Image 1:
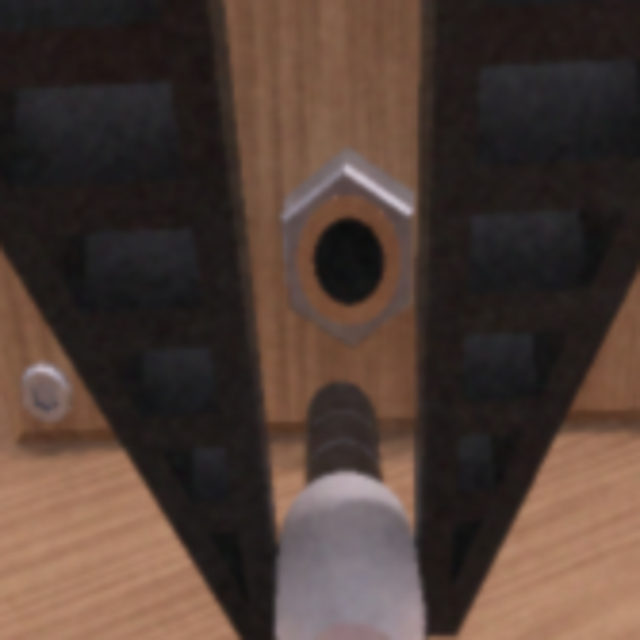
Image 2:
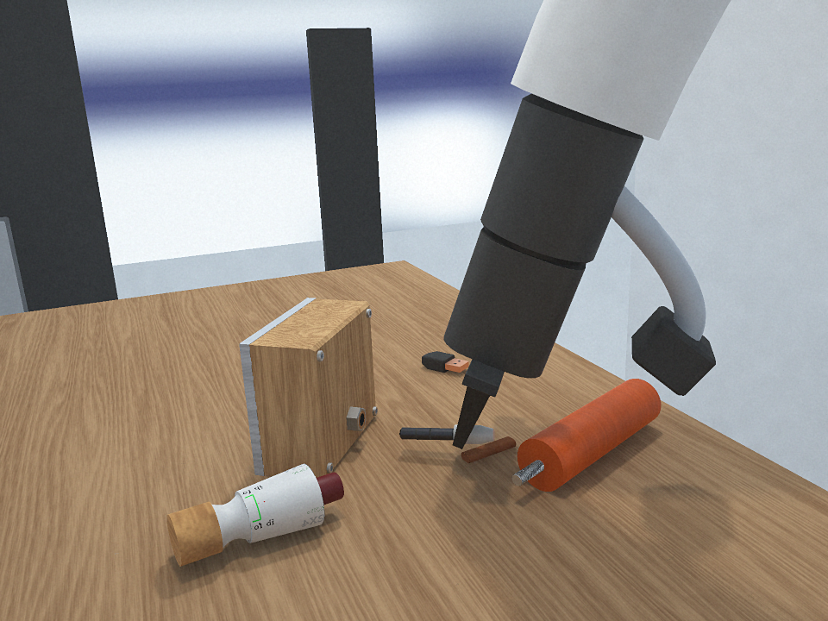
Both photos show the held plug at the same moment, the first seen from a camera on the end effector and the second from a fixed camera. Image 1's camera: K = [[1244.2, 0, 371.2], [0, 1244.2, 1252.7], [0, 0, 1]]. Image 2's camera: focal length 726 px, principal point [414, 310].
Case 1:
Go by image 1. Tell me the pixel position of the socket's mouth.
[349, 262]
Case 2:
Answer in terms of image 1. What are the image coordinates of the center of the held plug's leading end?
[340, 419]
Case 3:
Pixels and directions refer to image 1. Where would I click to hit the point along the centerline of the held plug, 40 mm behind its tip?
[349, 605]
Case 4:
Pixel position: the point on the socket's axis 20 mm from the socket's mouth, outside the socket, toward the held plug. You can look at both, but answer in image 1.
[342, 335]
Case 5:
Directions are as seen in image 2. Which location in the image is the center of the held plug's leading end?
[400, 433]
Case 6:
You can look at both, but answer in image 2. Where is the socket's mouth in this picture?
[361, 419]
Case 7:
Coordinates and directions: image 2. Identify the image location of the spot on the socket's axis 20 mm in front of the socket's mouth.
[396, 423]
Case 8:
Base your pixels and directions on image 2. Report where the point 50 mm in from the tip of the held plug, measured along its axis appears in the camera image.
[492, 434]
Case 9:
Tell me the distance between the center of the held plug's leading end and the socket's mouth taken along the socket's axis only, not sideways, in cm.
2.21 cm
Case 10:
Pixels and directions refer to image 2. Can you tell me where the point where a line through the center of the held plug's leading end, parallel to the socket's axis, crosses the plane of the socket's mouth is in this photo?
[362, 429]
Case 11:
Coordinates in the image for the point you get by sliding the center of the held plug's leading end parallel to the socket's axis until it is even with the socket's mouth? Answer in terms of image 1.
[348, 333]
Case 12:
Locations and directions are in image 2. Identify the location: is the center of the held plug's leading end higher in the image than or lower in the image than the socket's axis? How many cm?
Lower, 0.52 cm
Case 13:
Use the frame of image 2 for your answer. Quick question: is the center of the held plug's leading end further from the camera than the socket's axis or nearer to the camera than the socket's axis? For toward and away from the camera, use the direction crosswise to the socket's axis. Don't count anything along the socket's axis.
Further
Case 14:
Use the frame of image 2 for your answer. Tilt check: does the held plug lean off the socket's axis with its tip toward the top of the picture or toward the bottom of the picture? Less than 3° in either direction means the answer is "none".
Down
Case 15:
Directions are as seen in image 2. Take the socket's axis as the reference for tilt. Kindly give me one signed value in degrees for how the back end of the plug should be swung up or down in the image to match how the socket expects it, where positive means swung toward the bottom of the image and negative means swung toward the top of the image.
+5°
